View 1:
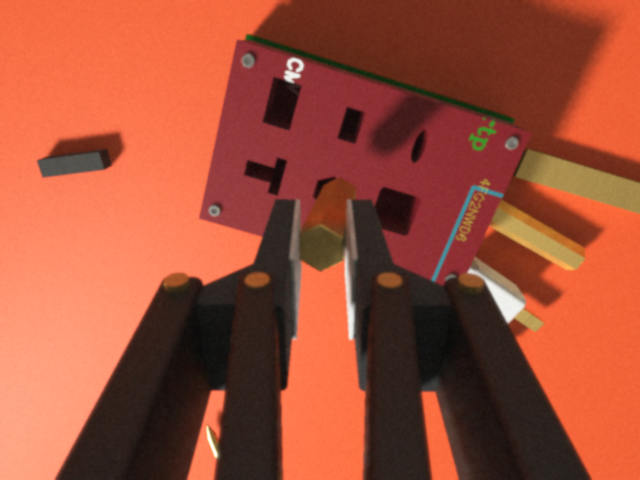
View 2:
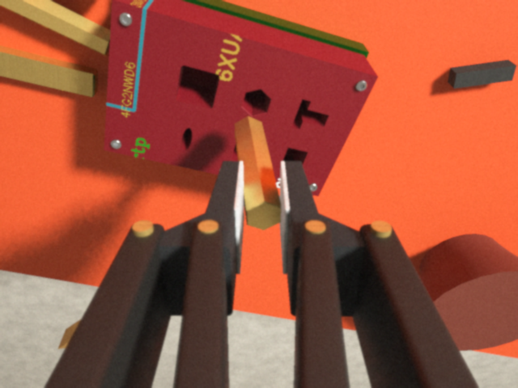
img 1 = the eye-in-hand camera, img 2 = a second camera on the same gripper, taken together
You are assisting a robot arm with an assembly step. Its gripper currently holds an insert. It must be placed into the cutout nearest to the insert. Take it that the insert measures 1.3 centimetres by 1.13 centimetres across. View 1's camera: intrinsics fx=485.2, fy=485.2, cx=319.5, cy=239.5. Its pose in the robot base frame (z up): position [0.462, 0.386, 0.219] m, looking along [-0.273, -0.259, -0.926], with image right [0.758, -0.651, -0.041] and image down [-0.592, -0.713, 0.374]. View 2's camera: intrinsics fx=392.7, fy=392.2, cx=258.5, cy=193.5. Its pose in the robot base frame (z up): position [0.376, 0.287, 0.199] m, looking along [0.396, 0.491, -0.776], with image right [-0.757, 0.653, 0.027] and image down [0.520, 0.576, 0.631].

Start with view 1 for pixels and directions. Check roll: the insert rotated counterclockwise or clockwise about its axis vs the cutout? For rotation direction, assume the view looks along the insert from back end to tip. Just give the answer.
counterclockwise
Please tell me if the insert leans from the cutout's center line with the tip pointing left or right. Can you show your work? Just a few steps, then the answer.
Tip at [339, 194]
50 mm back along its center line: [321, 245]
If it were straight, that would be at [339, 250]
The difference has a component of 17.7 px left
At about 3.91 px/mm, that's 17.7 / 3.91 = 4.5 mm
Its back end leans asin(4.5 / 50) = 5° that way, so its tip points right
Final answer: right
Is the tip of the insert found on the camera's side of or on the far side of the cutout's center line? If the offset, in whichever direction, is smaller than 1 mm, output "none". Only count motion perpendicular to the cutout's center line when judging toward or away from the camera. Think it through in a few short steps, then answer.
View 1: tip at [339, 194], cutout at [330, 192]
View 2: tip at [248, 129], cutout at [256, 103]
Let g be the gap along the axis, d the offset away from view 1's camera, and s the offset to the right in view 1
s ≈ 3.6 mm
In view 1 it looks 0.5 mm out along the axis: 0.28 g + 0.96 d - 0.03 s = 0.5
In view 2 it looks 10.6 mm out along the axis: 0.44 g - 0.9 d - 0.06 s = 10.6
Solving: g = 16.2 mm, d = -4.1 mm
Final answer: camera's side
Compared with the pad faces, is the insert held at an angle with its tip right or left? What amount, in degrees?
right, 7°
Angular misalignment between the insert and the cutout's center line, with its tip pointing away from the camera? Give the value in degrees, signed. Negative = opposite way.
1
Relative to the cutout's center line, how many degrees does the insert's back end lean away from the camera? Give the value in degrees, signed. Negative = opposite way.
-1
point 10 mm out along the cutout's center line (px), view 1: [329, 200]
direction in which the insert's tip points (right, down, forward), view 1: [0.13, -0.34, 0.93]
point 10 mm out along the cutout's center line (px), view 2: [256, 113]
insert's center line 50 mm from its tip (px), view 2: [263, 210]
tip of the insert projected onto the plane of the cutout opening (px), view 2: [248, 111]
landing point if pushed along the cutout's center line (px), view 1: [339, 182]
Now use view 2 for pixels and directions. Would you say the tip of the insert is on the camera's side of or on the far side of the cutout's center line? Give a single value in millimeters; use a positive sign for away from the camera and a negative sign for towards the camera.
4.0
